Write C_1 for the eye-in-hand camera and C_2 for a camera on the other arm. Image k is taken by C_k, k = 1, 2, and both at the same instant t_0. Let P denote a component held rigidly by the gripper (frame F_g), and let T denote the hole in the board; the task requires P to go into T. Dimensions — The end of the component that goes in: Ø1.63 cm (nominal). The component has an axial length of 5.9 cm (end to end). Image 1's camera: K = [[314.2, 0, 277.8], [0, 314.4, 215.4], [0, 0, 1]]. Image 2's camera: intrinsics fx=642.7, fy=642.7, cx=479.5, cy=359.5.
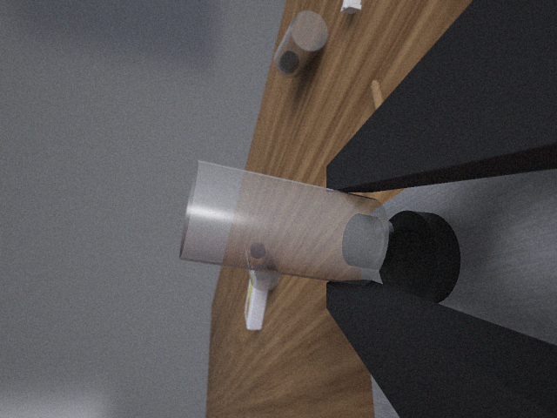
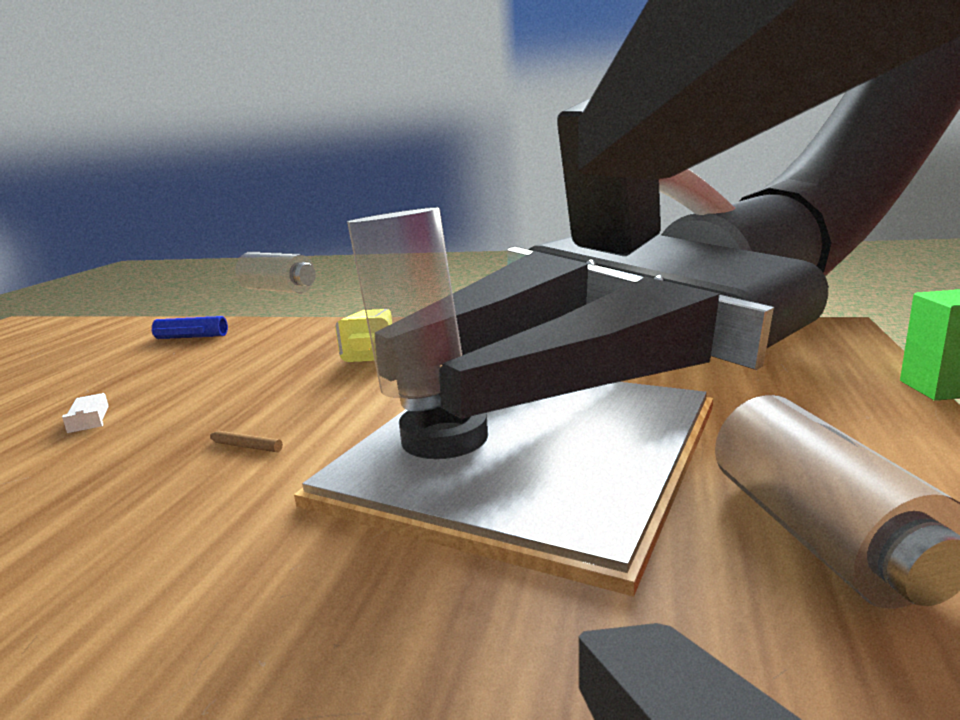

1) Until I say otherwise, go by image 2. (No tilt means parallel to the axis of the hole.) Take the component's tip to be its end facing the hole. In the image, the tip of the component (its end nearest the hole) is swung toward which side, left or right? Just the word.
right

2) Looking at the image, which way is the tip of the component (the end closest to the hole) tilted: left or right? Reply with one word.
right

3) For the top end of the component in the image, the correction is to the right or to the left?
right

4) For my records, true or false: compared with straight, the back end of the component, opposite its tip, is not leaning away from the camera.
False

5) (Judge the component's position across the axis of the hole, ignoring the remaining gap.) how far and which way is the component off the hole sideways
4.7 mm left

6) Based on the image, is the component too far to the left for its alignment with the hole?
Yes
